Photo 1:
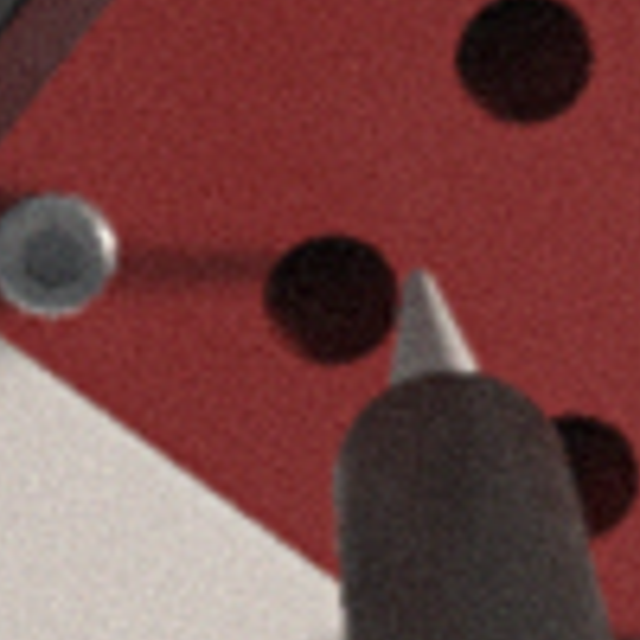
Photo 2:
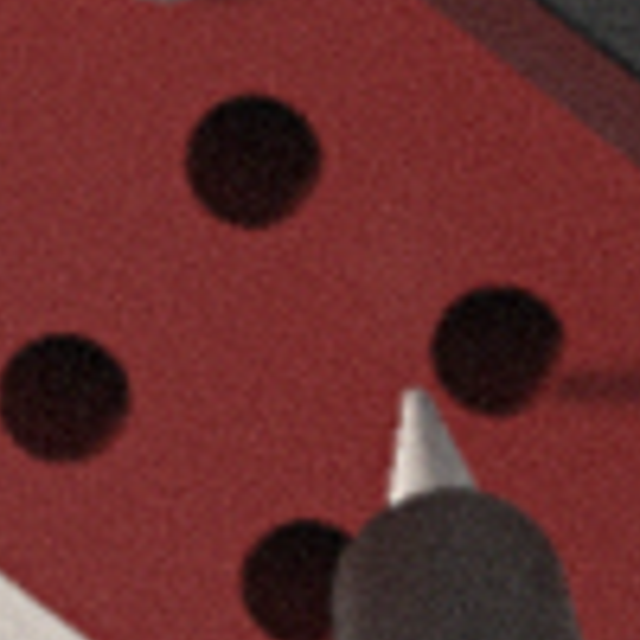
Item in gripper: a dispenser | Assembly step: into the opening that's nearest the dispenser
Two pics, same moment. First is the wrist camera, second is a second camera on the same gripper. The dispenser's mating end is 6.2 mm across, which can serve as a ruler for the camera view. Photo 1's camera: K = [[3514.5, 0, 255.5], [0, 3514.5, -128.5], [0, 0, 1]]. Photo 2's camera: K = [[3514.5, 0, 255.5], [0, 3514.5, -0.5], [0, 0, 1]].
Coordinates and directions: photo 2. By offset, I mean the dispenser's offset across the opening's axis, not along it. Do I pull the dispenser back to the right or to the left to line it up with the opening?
right
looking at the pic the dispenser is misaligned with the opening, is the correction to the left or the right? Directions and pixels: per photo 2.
to the right
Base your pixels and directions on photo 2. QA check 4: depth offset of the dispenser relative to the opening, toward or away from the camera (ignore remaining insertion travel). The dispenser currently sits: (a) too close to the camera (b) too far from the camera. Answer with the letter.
b
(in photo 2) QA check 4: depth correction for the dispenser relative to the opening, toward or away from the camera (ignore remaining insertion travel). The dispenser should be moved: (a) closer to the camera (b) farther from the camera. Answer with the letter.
a
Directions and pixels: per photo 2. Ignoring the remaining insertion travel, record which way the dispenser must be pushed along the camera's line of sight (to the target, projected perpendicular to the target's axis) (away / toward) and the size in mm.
Toward, 2 mm
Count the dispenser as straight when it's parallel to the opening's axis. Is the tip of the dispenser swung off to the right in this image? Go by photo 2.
No.
